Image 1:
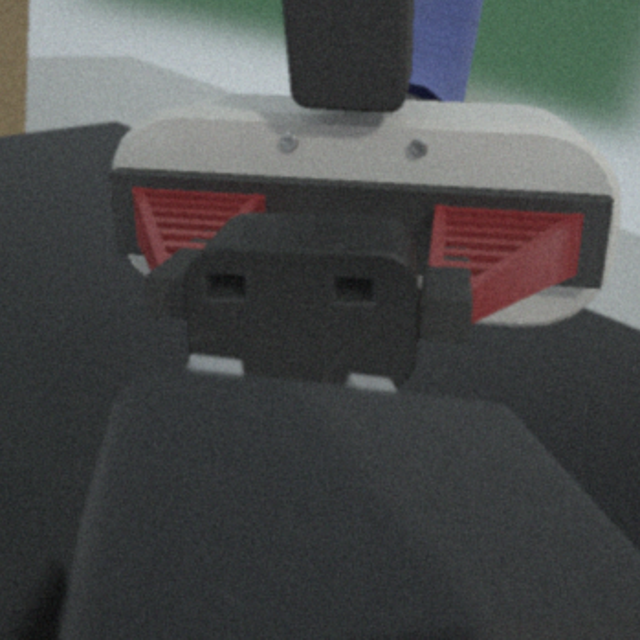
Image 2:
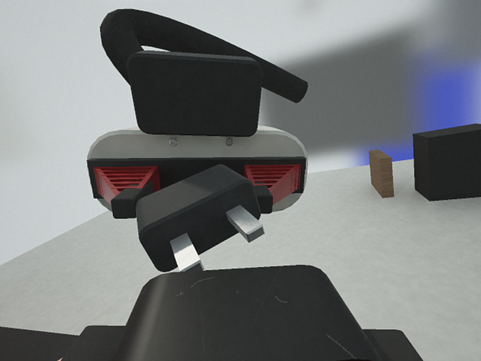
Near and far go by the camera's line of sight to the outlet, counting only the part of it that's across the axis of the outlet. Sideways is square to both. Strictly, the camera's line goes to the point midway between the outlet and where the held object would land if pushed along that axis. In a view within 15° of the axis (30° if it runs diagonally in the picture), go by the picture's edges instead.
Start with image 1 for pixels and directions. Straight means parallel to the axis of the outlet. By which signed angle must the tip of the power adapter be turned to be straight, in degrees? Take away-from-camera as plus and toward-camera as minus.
-8°
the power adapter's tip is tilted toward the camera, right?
no
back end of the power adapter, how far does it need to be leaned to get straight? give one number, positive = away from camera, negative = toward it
+8°
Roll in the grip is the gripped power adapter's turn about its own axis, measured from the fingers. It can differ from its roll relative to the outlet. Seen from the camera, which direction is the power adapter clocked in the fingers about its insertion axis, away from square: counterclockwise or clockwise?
clockwise
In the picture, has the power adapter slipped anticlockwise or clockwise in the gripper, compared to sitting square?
clockwise
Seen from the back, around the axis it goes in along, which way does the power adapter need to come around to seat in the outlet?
Counterclockwise
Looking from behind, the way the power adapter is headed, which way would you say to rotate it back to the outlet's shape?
Counterclockwise.
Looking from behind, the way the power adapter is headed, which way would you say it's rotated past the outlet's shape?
Clockwise.
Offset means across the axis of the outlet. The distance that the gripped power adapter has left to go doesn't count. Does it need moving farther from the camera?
No.
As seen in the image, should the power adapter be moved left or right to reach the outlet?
Left
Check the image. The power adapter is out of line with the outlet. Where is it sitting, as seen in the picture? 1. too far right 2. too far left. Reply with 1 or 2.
1
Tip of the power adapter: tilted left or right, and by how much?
Left by 19°
